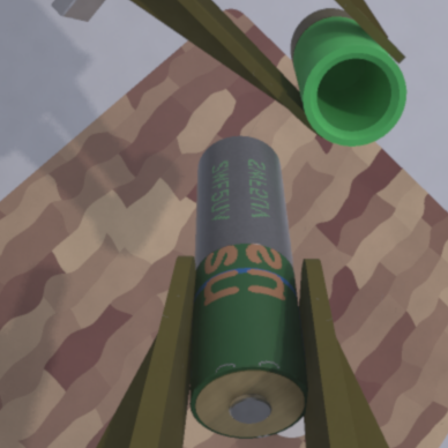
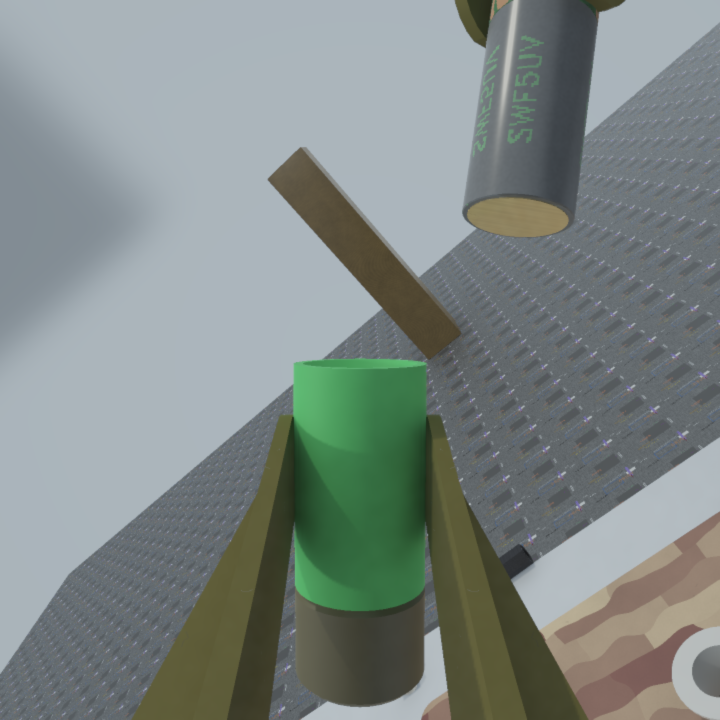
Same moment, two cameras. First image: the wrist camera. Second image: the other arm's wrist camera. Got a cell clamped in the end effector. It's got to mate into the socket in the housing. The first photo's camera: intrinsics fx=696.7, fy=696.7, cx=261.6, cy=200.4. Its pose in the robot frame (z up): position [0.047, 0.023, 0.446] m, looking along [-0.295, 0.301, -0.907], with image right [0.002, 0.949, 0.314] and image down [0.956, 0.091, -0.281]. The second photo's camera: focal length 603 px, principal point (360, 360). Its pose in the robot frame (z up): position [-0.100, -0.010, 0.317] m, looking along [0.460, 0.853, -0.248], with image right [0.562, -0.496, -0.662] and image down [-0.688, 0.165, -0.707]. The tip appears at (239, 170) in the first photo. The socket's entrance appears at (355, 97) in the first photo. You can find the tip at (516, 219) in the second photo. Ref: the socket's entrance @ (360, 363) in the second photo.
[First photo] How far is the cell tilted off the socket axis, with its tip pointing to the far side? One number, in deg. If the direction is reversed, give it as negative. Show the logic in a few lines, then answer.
If it were straight, the cell would be seen about 21° from end-on
It's seen about 36° from end-on
Its tail end leans 36 - 21 = 15° to the far side, so its tip points to the near side
=> -15
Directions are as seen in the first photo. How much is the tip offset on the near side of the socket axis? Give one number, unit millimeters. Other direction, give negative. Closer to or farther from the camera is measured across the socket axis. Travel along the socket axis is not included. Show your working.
The first photo: tip at (239, 170), socket at (355, 97)
The second photo: tip at (516, 219), socket at (360, 363)
Let g be the gap along the axis, d the offset away from the first photo's camera, and s the offset to the right in the first photo
s ≈ -34.2 mm
In the first photo it looks 2.3 mm out along the axis: 0.3 g + 0.92 d + 0.27 s = 2.3
In the second photo it looks 27.6 mm out along the axis: 1.0 g + 0.06 d + 0.04 s = 27.6
Solving: g = 28.8 mm, d = 3.2 mm
=> -3.2
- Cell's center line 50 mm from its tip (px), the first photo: (246, 318)
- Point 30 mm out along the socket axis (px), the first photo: (371, 130)
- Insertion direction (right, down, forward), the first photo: [-0.02, -0.40, 0.92]
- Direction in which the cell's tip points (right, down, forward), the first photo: [-0.05, -0.62, 0.78]
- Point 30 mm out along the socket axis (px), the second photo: (360, 226)
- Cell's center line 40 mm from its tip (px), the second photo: (541, 29)
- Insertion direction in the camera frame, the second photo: [0.00, 1.00, 0.07]
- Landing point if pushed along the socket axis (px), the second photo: (514, 369)
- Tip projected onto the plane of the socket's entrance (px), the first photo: (240, 134)
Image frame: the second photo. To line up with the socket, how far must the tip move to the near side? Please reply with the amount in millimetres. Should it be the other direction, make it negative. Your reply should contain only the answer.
-13.0
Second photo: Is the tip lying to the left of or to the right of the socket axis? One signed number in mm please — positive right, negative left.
31.8
